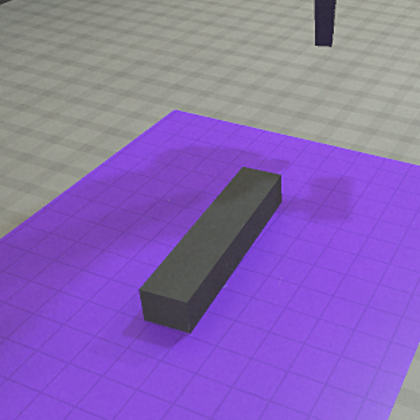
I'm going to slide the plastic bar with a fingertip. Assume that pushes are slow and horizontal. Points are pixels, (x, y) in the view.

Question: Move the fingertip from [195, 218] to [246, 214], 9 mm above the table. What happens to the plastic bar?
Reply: It slides, and turns clockwise by about 20° (seen from above).
